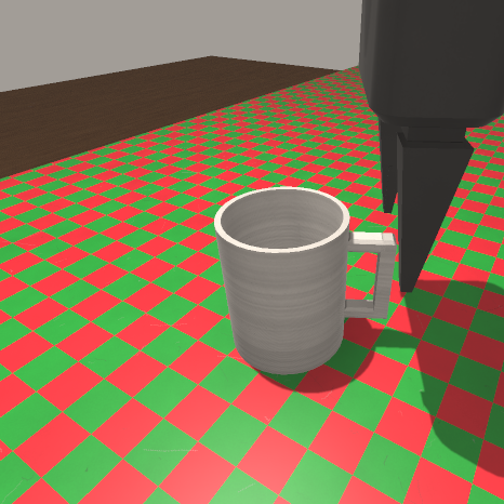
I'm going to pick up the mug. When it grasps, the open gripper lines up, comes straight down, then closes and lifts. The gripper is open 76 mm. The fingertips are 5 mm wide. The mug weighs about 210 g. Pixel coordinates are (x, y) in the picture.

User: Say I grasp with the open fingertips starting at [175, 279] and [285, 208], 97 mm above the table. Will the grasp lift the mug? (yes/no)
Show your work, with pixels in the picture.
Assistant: Way in: clear.
Between the pads: nothing. They close 6 mm short of it.
Answer: no
